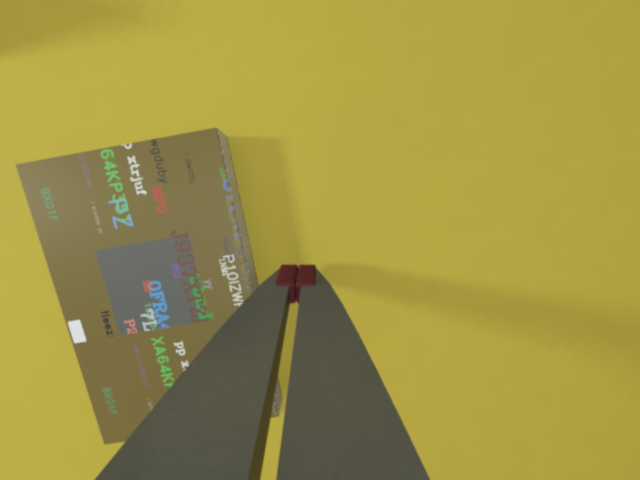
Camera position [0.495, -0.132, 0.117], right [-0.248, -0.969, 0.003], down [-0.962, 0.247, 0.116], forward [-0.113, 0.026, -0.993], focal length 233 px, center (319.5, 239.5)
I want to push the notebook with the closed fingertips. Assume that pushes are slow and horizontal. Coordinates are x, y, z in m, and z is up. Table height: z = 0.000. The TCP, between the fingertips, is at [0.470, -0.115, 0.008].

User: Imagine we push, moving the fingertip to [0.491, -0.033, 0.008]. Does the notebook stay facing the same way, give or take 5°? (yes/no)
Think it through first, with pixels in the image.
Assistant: The push goes from [298, 273] to [120, 273].
In the image, it goes mostly left.
The center of mass is at [164, 294].
The push's line passes above the center of mass.
Pushing left, above the center of mass, turns it counterclockwise.
Answer: no
